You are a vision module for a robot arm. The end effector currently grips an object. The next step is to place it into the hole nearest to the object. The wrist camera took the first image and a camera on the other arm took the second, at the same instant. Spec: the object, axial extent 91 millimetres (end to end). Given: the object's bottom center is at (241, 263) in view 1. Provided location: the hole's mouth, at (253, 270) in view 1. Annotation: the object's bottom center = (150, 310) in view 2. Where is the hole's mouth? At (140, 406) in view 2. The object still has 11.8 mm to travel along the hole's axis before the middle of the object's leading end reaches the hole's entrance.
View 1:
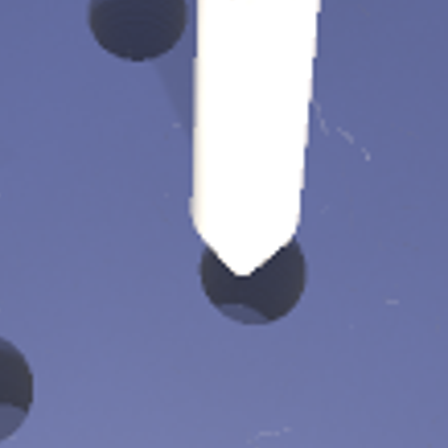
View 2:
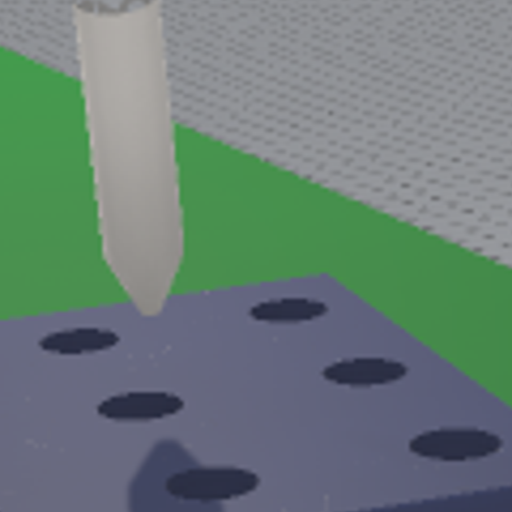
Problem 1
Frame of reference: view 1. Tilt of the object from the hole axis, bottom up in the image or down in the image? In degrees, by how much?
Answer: Down, 18.7°
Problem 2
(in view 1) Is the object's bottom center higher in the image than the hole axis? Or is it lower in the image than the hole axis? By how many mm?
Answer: Lower, 2.1 mm
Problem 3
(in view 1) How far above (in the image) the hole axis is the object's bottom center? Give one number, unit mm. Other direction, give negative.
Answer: -2.1
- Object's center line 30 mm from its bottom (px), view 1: (253, 71)
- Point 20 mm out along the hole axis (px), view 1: (265, 219)
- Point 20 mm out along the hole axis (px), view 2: (129, 252)
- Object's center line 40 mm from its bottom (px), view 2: (119, 30)
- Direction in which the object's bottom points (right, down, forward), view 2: [0.10, 0.82, 0.56]
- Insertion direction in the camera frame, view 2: [0.07, 0.96, 0.27]
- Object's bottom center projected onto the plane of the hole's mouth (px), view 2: (156, 400)
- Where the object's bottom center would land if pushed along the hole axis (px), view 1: (235, 291)
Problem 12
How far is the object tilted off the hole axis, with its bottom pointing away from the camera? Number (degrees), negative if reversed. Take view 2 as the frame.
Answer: 18.6
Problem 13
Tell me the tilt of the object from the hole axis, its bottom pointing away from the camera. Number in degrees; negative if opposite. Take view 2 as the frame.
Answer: 18.6
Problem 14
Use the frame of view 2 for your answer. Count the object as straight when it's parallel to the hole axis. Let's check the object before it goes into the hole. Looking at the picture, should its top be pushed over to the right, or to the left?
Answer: Right
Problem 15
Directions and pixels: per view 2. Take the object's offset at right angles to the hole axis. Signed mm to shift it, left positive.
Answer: 2.1 mm
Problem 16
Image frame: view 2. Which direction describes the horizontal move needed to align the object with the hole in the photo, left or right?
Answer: Left
